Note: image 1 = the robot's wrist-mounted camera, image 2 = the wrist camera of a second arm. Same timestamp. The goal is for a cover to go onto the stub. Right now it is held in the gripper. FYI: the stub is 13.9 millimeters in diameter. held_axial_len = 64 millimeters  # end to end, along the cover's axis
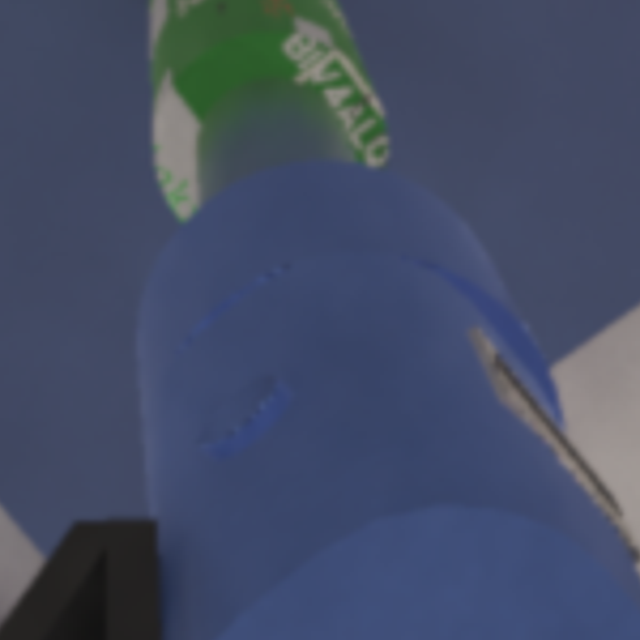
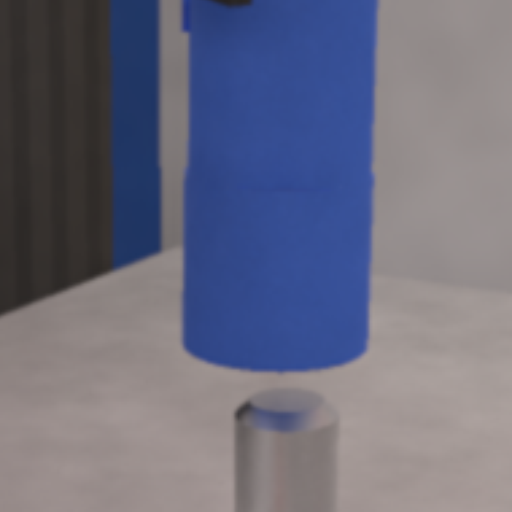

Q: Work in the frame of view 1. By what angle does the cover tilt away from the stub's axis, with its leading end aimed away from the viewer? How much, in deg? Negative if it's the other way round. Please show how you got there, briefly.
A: Leading end at [322, 341]
30 mm back along its center line: [370, 499]
If it were straight, that would be at [358, 499]
The difference has a component of 2.7 px away from the viewer
At about 16.83 px/mm, that's 2.7 / 16.83 = 0.2 mm
Its rear end leans asin(0.2 / 30) = 0° that way
So: 0
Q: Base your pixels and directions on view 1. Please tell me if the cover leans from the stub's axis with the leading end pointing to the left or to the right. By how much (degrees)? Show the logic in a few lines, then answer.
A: Leading end at [322, 341]
30 mm back along its center line: [370, 499]
If it were straight, that would be at [358, 499]
The difference has a component of 11.4 px to the right
At about 18.01 px/mm, that's 11.4 / 18.01 = 0.6 mm
Its rear end leans asin(0.6 / 30) = 1° that way, so its leading end points to the left
So: 1 degree left
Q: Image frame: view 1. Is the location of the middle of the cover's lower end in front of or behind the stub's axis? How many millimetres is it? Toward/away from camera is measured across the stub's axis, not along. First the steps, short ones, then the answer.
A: View 1: leading end at [322, 341], stub at [312, 340]
View 2: leading end at [275, 345], stub at [287, 399]
Let g be the gap along the axis, d the offset away from view 1's camera, and s the offset to the right in view 1
s ≈ 0.6 mm
In view 1 it looks 0.2 mm out along the axis: 0.3 g + 0.95 d - 0.01 s = 0.2
In view 2 it looks 7.1 mm out along the axis: 0.94 g - 0.13 d + 0.3 s = 7.1
Solving: g = 7.1 mm, d = -2.0 mm
So: 2.0 mm in front
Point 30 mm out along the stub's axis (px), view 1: [345, 490]
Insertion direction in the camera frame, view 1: [-0.10, -0.37, 0.92]
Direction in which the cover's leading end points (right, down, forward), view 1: [-0.13, -0.37, 0.92]
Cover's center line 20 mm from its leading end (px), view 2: [279, 197]
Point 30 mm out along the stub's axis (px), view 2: [289, 177]
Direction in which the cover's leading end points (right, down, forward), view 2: [-0.04, 0.98, 0.21]
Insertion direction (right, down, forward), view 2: [-0.03, 0.97, 0.22]
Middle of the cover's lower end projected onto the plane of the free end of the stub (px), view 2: [275, 396]
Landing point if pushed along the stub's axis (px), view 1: [315, 311]
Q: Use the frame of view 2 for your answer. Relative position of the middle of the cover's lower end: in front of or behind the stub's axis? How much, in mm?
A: 1.4 mm behind
